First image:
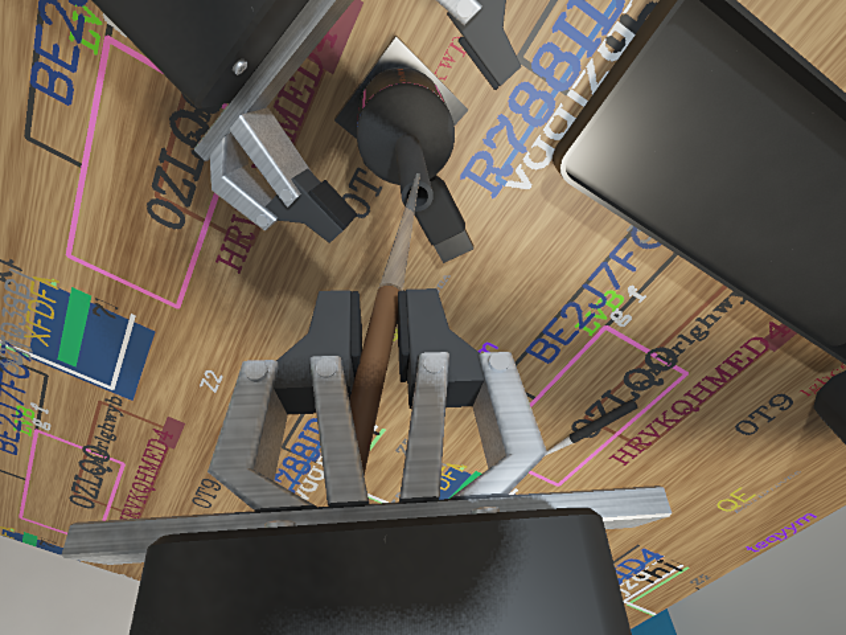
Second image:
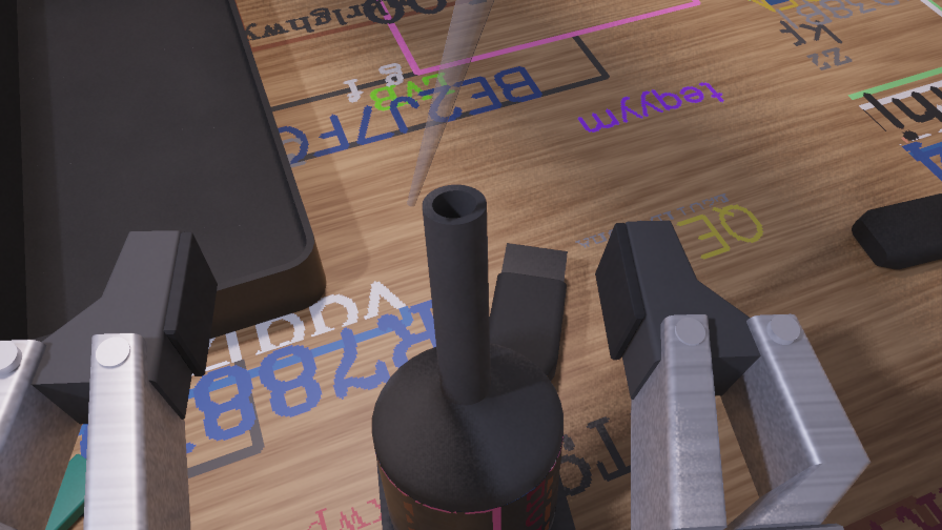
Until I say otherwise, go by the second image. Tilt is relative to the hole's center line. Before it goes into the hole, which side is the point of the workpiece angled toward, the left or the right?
It's angled toward the left.
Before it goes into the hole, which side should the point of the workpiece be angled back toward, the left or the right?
It should be angled back toward the right.
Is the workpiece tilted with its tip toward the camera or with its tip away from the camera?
It's tilted 1.7° with its tip toward the camera.
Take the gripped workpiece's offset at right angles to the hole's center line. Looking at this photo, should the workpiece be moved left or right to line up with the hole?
It should be moved right.
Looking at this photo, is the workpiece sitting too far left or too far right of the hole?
It's sitting too far left.
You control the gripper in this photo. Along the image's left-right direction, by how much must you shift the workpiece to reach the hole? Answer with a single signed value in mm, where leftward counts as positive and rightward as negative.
-7.5 mm
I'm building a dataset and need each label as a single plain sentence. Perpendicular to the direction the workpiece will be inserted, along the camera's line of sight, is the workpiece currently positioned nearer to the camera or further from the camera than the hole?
It is positioned nearer to the camera.
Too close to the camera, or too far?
Too close.
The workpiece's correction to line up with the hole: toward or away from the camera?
Away
